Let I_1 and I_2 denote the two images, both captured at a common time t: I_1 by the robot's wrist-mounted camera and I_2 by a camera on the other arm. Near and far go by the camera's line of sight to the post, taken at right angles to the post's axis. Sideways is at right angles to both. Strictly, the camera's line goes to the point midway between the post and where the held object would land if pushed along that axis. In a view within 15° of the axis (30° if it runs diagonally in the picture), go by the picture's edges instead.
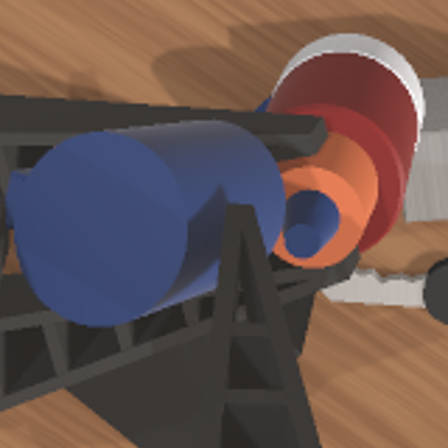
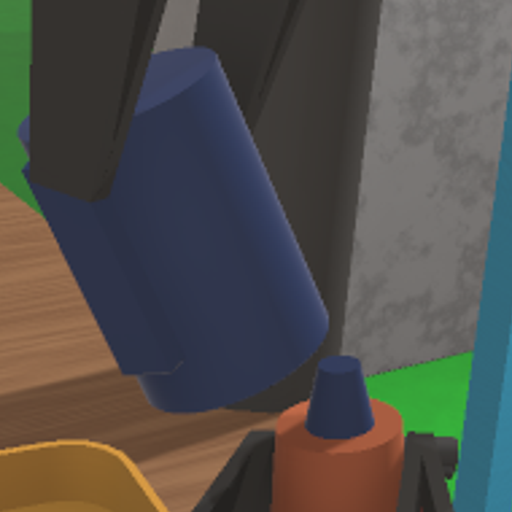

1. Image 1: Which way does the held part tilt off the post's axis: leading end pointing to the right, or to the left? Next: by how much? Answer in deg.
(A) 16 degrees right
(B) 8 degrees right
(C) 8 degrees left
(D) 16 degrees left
A
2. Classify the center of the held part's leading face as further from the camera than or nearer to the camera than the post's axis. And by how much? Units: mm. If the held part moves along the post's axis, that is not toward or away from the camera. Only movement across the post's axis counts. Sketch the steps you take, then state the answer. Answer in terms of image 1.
Image 1: leading end at [209, 201], post at [302, 241]
Image 2: leading end at [239, 356], post at [339, 363]
Let g be the gap along the axis, d the offset away from image 1's camera, and s the offset to the right in image 1
s ≈ -12.6 mm
In image 1 it looks -0.8 mm out along the axis: 0.44 g + 0.9 d + 0.06 s = -0.8
In image 2 it looks 1.1 mm out along the axis: 0.91 g - 0.29 d + 0.31 s = 1.1
Solving: g = 4.7 mm, d = -2.4 mm
=> nearer, 2.4 mm
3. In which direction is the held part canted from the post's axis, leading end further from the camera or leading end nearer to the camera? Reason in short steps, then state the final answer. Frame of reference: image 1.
Leading end at [209, 201]
30 mm back along its center line: [104, 227]
If it were straight, that would be at [151, 317]
The difference has a component of 55.4 px nearer to the camera
At about 8.69 px/mm, that's 55.4 / 8.69 = 6.4 mm
Its rear end leans asin(6.4 / 30) = 12° that way, so its leading end points further from the camera
=> further
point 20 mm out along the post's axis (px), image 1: [275, 317]
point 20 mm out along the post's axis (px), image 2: [338, 193]
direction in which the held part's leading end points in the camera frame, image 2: [0.29, 0.88, 0.37]
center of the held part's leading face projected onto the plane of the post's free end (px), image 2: [240, 398]
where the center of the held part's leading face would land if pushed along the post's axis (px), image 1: [217, 186]
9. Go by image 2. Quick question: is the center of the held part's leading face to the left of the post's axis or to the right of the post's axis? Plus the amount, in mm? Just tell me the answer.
left, 10.5 mm
